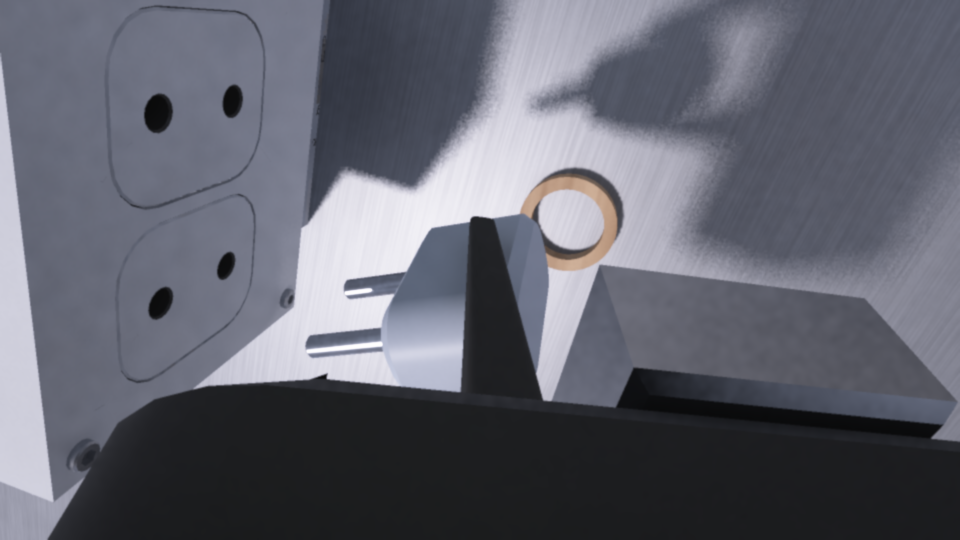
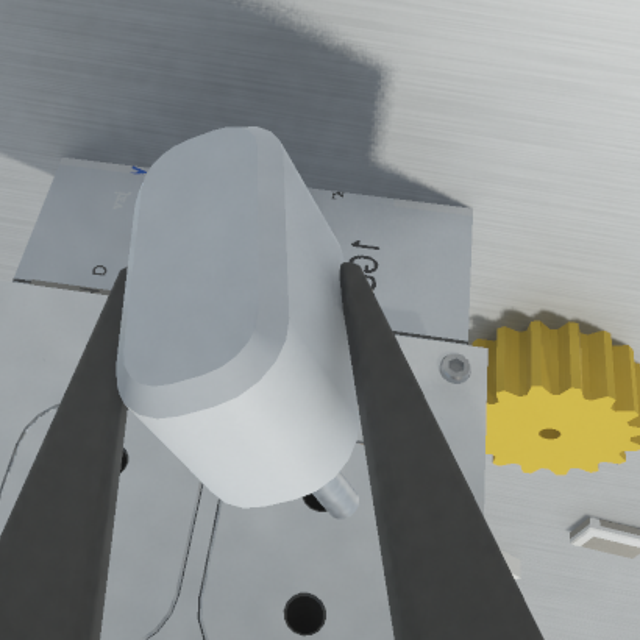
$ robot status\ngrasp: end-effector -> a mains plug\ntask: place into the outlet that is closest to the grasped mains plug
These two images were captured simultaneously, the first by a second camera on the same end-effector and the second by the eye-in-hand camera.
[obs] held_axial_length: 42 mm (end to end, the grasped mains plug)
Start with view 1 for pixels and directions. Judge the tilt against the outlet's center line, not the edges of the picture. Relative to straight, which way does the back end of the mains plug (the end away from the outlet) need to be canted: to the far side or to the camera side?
Far side
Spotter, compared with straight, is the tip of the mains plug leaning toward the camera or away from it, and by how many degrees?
Away from the camera, 14°
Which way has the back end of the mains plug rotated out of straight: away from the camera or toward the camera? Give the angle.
Toward the camera, 14°
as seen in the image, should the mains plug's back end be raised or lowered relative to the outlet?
it should be lowered.
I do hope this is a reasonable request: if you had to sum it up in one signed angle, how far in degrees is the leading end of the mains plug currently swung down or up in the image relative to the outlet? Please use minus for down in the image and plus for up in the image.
-21°
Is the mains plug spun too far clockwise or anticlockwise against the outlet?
anticlockwise
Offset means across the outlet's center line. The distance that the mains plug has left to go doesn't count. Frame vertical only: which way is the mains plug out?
Toward the top
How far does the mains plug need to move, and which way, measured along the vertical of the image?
1.9 mm toward the bottom
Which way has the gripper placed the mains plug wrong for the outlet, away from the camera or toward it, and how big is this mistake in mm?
Away from the camera, 5.6 mm.
